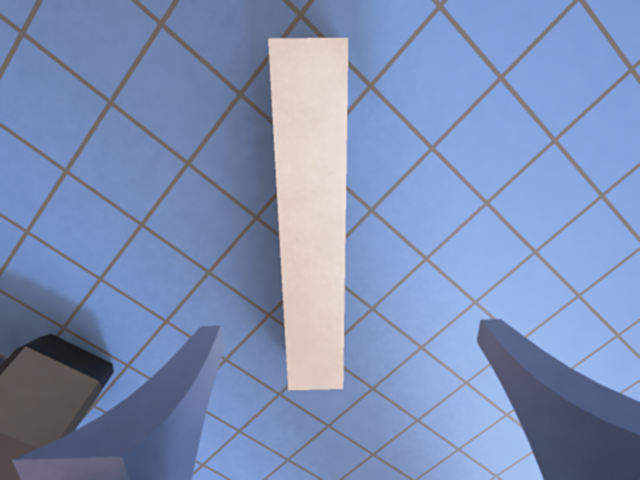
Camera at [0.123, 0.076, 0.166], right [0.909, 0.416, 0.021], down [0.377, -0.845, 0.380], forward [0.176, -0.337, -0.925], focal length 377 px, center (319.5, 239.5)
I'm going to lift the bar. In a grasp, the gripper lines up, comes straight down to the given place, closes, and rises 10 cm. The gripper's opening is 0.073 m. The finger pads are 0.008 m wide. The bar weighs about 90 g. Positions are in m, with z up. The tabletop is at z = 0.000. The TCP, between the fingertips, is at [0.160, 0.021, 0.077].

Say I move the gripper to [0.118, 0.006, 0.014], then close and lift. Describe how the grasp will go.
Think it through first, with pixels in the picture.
Open fingertips: [150, 239] and [319, 235]
Their height above the table: 0.014 m
Way in: a finger hits the bar at [329, 237].
Answer: A finger hits the bar on the way in.

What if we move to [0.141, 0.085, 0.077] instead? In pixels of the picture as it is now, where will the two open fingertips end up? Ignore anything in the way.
[234, 83] and [566, 78]

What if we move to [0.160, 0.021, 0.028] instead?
[249, 261] and [429, 257]

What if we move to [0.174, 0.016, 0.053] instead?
[271, 319] and [476, 314]

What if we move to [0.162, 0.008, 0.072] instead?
[219, 360] and [455, 354]

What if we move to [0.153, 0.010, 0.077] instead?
[189, 356] and [439, 350]

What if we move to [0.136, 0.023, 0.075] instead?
[142, 294] and [407, 288]

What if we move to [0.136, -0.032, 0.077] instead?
[96, 436] and [324, 430]
